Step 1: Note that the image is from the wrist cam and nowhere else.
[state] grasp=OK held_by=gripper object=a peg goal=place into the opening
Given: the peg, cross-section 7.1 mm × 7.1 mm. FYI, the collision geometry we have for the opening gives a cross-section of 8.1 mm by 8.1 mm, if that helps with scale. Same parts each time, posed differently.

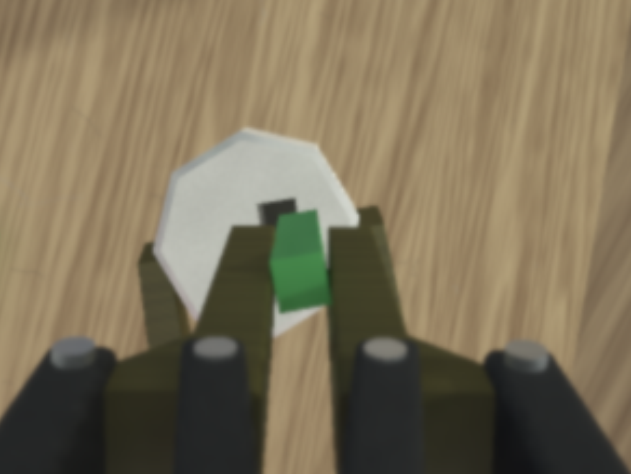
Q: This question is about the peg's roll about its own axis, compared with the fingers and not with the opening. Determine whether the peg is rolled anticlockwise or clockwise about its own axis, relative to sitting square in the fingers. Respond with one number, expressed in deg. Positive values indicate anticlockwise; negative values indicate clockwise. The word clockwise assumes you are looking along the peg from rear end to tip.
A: 11
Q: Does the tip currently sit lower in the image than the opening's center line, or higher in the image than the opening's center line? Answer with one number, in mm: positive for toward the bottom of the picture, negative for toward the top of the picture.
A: -0.3
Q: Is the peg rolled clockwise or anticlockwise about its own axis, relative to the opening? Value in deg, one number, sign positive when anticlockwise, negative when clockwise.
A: 1
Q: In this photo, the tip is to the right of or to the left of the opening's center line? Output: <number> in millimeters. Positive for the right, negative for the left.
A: 4.6
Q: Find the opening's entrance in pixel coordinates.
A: x=278, y=220

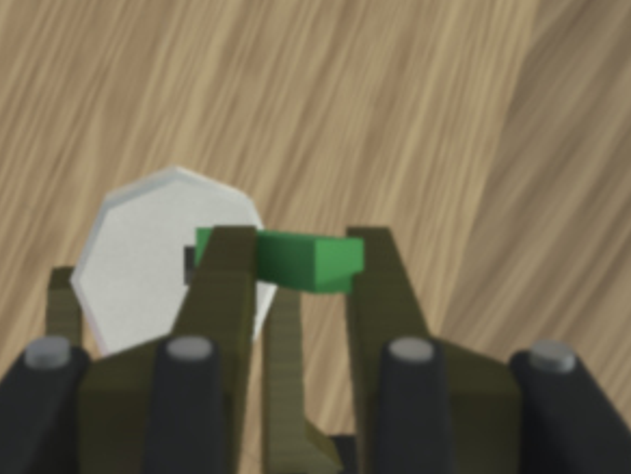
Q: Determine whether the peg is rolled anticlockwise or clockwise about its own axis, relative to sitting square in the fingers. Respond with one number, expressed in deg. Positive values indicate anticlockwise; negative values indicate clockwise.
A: 1
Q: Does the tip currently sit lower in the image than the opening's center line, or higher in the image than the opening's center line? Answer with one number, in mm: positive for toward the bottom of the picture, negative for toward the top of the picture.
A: -6.6
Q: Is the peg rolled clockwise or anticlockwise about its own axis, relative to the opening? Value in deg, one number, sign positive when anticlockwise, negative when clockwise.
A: -1
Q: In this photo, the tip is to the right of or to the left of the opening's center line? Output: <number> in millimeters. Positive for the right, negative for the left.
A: 0.5
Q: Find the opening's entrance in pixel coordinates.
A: x=203, y=265

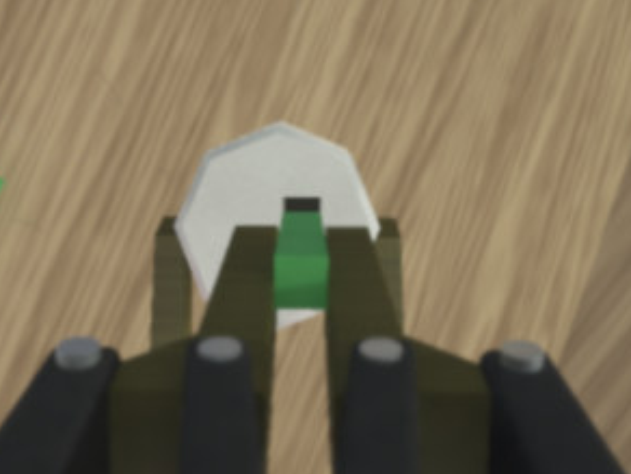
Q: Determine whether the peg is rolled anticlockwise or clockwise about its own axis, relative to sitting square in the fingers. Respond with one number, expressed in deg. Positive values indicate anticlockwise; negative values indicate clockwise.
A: 0
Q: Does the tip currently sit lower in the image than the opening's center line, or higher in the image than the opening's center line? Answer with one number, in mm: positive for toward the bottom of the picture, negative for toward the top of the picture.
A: 0.0
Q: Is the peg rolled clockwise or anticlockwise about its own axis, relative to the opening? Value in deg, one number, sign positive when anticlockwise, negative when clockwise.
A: 0
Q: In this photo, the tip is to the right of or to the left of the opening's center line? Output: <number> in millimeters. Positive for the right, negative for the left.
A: 0.0
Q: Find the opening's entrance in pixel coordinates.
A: x=301, y=216

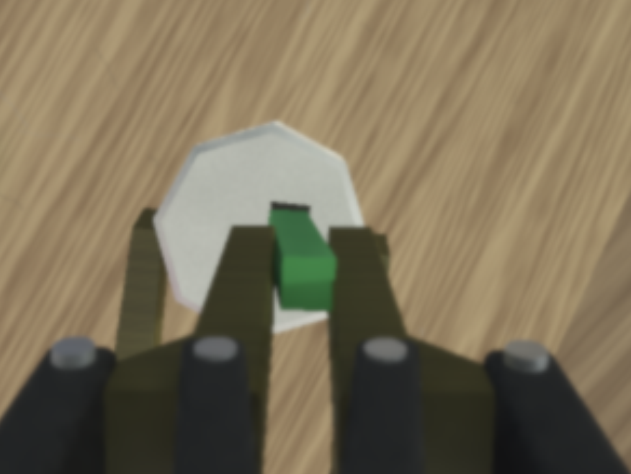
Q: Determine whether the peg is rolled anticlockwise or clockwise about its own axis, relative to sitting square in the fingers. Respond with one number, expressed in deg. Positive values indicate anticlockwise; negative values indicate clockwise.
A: -2
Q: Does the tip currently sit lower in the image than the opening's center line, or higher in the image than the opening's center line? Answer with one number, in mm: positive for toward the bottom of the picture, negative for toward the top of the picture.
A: -0.3
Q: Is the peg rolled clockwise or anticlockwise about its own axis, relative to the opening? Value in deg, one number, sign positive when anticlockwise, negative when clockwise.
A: 3
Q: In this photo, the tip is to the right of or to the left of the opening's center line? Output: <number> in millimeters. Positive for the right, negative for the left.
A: -0.1
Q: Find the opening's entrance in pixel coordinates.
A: x=288, y=223

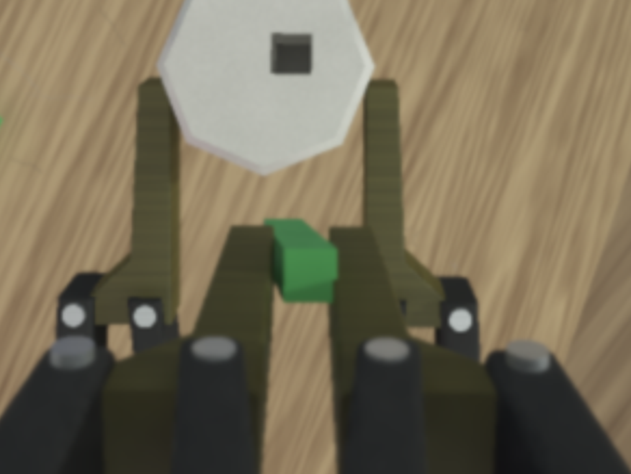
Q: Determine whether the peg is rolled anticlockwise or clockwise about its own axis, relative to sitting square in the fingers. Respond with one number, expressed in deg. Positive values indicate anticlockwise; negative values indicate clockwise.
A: 0
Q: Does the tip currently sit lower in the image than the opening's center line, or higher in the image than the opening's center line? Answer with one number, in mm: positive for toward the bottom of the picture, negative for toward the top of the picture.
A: 34.8
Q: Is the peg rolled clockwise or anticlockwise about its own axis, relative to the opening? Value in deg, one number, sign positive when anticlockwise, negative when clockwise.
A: 0
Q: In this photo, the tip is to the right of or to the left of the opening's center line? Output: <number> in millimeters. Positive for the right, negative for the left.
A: -1.3
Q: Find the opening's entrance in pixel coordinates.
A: x=291, y=53

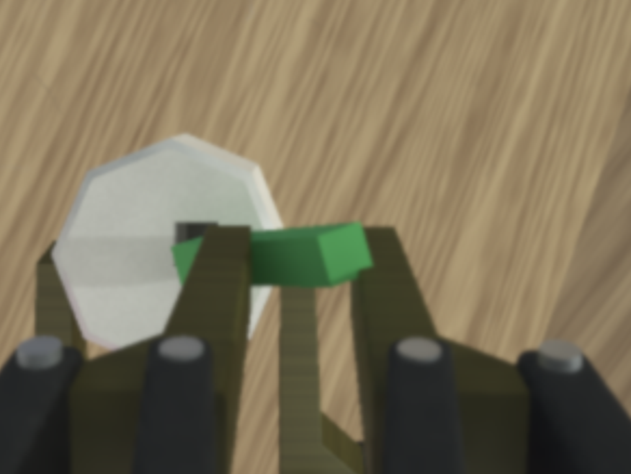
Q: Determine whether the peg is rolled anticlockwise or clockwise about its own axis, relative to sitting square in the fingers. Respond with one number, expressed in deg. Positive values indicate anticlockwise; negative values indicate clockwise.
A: 18
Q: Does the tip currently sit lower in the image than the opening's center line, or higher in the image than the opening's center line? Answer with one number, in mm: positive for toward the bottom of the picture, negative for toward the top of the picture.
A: 2.6
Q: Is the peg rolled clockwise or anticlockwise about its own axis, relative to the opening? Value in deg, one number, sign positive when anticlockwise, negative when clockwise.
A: 16
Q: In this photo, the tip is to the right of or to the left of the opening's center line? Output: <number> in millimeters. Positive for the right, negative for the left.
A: -0.2
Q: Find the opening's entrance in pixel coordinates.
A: x=195, y=244

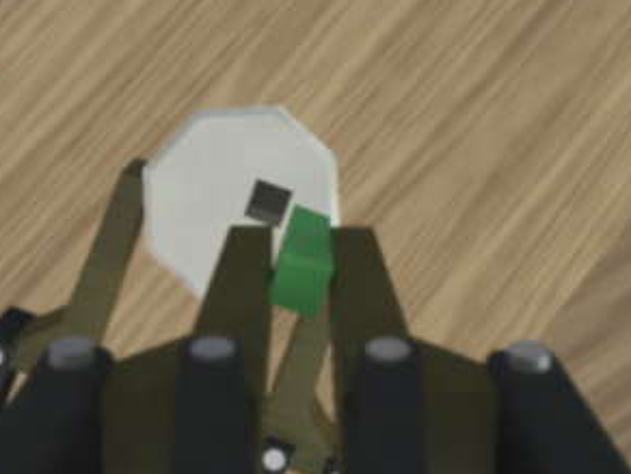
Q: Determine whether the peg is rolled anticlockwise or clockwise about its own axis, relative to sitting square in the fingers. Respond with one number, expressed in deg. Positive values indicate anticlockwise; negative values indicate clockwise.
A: -19
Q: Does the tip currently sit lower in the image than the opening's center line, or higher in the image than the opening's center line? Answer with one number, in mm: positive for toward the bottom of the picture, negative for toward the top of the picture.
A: 2.7
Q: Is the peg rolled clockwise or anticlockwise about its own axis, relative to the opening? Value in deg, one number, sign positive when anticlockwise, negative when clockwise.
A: 0
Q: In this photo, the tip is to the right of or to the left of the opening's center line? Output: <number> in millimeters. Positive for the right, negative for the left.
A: 7.6
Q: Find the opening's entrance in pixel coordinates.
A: x=268, y=203

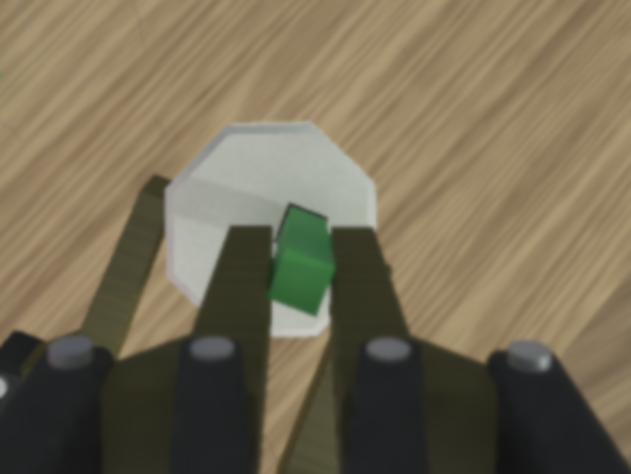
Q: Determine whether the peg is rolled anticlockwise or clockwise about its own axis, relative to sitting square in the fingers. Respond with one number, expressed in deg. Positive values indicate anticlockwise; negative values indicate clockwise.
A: -21
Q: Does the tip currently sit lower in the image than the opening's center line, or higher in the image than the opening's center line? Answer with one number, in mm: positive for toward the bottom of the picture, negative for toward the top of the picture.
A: -0.1
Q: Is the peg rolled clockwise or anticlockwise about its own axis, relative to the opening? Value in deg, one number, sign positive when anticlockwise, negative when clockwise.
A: 0
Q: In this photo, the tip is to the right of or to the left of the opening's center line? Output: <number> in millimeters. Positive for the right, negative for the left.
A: 0.1
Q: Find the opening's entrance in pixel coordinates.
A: x=301, y=229
